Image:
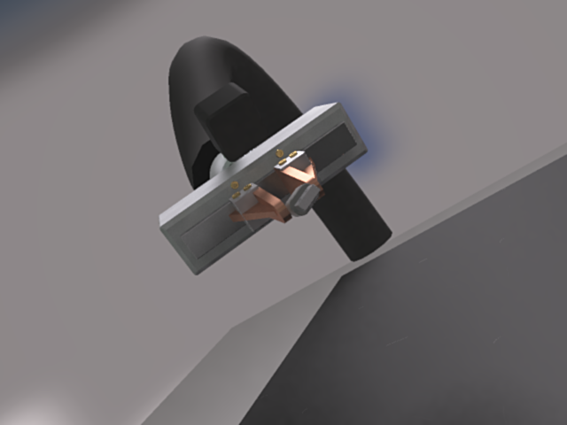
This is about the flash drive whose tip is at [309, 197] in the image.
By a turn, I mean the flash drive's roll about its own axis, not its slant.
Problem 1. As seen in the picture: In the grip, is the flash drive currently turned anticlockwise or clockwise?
Anticlockwise

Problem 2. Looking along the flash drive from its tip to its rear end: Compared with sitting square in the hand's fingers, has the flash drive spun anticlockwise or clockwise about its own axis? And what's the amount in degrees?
18 deg anticlockwise
